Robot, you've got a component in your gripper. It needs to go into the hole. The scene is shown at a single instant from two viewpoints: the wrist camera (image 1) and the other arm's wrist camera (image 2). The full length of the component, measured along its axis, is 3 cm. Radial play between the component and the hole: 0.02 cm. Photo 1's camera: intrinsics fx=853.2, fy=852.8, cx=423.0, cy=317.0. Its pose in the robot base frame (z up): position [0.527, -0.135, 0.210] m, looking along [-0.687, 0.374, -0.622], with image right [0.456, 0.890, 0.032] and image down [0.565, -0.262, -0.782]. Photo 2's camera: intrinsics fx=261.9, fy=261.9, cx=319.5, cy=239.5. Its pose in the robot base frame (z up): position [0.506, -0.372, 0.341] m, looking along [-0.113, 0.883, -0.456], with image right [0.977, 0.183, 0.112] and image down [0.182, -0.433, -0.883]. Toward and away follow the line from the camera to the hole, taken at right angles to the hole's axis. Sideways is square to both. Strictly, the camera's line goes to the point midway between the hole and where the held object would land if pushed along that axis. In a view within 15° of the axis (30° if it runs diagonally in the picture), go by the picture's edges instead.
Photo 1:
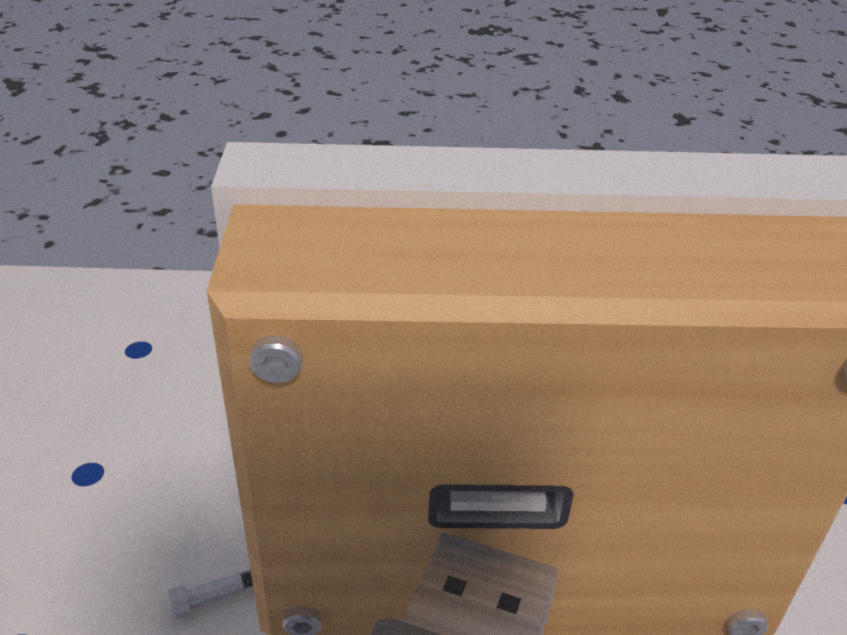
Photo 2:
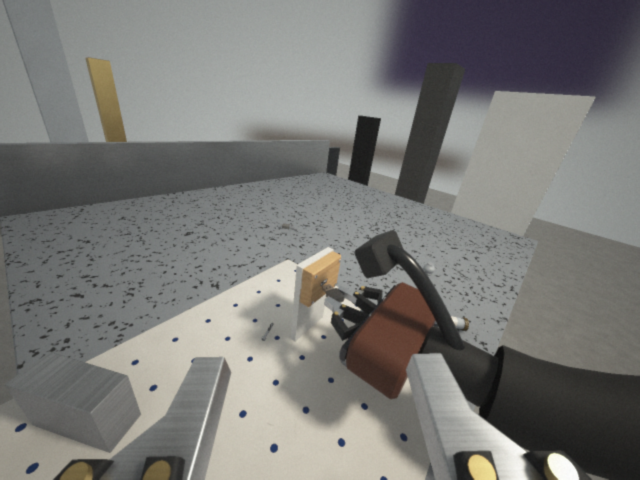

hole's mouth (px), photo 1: (499, 507)
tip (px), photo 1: (497, 562)
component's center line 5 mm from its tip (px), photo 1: (482, 603)
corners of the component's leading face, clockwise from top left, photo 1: (441, 530), (559, 566), (554, 594), (440, 559)
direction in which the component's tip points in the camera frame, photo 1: [0.35, -0.56, 0.75]
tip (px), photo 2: (325, 286)
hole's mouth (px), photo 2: (324, 282)
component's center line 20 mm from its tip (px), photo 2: (334, 295)
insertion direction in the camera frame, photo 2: [-0.79, -0.36, 0.49]
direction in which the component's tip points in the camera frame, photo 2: [-0.52, -0.43, 0.74]
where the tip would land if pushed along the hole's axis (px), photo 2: (323, 285)
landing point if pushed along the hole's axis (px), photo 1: (495, 534)

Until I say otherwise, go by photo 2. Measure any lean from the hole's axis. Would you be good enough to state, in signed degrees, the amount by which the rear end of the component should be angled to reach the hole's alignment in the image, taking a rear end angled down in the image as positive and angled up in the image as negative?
-13°

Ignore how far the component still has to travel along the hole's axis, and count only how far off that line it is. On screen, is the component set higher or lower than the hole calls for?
lower

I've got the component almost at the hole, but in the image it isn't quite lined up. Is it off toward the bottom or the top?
bottom

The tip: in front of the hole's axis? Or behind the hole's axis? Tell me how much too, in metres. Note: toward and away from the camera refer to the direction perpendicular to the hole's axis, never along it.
0.0028 m behind

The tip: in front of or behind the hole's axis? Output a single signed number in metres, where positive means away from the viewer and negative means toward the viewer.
+0.0028

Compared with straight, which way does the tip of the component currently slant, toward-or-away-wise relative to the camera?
Away from the camera

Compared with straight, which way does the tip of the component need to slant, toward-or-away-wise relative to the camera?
Toward the camera

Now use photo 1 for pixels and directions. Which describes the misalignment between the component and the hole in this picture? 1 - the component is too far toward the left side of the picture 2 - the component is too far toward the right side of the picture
1
